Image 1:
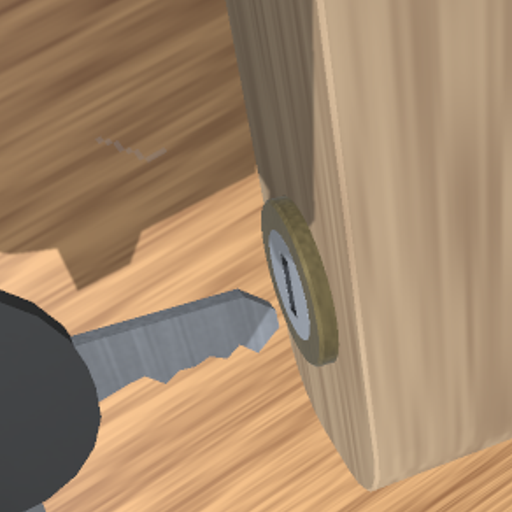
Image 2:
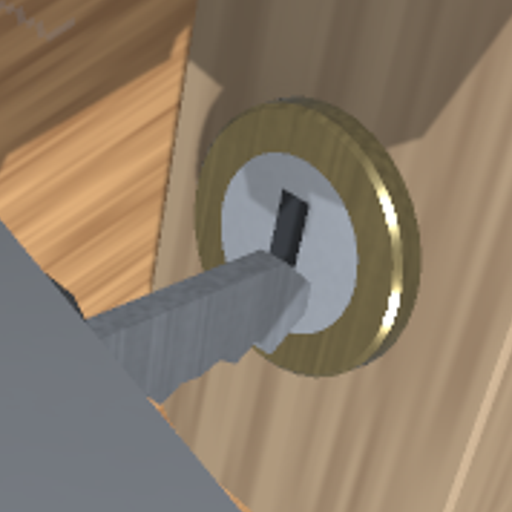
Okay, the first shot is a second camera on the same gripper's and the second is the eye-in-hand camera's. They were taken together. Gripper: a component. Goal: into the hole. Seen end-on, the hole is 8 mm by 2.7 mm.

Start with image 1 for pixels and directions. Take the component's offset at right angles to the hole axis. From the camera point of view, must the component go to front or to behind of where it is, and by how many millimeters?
To behind, 3.8 mm
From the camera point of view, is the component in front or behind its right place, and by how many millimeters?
In front, 3.8 mm
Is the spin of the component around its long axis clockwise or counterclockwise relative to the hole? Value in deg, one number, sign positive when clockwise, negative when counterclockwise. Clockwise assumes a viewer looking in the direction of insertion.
-2.2
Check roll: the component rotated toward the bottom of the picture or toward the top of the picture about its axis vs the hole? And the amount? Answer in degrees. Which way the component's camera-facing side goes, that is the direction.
Up, 2.2 deg
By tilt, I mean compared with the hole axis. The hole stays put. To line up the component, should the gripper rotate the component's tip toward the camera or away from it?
Rotate the tip 2.0° toward the camera.
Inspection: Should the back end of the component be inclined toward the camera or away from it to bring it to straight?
The back end should be inclined 2.0° away from the camera.
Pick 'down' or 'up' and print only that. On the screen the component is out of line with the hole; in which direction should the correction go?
up
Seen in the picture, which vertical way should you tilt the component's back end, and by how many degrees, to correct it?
Up, 2.3°
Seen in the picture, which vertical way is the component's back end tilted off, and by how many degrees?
Down, 2.3°
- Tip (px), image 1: [274, 314]
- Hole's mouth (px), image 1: [289, 285]
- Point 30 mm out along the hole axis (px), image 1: [5, 356]
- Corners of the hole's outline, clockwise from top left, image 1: [280, 251], [287, 261], [297, 319], [290, 309]
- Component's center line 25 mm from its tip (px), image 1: [32, 388]
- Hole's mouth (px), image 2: [285, 244]
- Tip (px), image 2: [296, 290]
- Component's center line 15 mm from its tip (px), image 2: [133, 360]
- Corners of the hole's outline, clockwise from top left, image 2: [283, 187], [310, 204], [288, 299], [262, 282]
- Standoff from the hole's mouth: 3.3 mm
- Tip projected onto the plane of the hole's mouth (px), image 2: [330, 278]
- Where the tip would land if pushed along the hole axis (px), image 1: [302, 306]
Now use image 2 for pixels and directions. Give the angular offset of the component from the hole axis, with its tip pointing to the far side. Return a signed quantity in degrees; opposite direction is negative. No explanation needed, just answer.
1.5
